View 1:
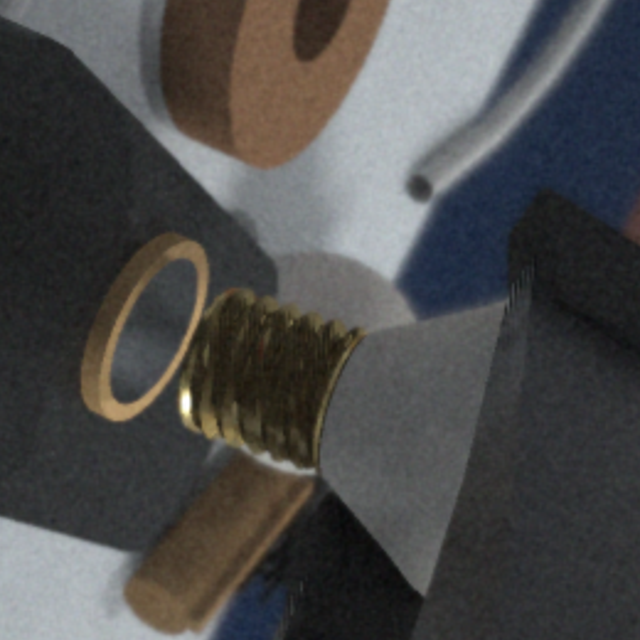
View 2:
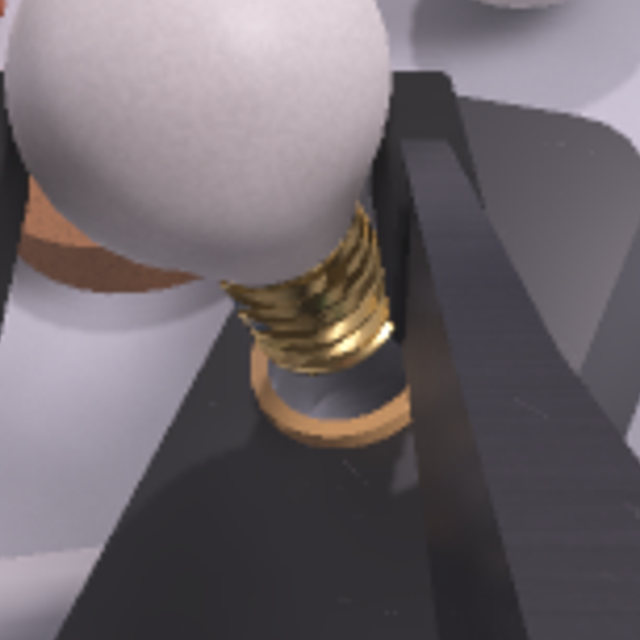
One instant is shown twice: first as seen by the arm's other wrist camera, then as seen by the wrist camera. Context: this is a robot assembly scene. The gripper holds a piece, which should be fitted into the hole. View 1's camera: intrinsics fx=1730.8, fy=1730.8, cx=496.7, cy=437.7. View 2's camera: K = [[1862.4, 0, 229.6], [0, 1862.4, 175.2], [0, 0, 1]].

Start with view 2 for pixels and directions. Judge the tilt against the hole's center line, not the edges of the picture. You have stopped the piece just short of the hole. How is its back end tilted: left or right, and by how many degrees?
Left, 6°

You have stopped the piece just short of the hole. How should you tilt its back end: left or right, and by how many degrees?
Right, 6°

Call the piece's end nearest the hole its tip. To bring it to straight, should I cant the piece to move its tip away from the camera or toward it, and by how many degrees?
Tip away from the camera, 2°
